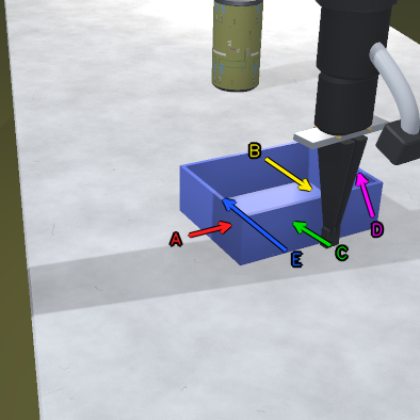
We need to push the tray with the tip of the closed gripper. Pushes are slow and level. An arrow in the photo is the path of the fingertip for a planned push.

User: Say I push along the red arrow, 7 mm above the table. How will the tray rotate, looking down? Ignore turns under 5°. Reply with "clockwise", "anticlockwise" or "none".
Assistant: none

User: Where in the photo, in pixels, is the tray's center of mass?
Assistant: (277, 203)

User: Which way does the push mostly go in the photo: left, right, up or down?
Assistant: right
